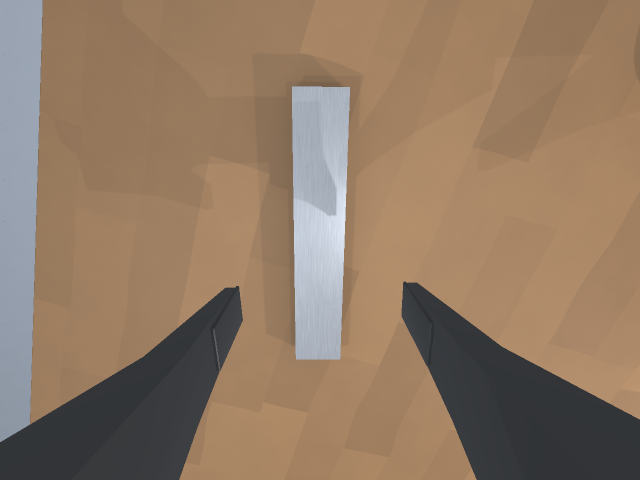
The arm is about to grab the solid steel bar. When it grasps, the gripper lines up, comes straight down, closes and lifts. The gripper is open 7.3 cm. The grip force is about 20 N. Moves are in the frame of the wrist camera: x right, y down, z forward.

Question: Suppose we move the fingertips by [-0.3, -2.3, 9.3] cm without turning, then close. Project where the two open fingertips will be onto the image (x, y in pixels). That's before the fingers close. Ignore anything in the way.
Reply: [269, 247] and [363, 245]

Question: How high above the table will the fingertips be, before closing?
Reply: 2.4 cm

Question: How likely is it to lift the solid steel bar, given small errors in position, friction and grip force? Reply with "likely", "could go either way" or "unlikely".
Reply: unlikely
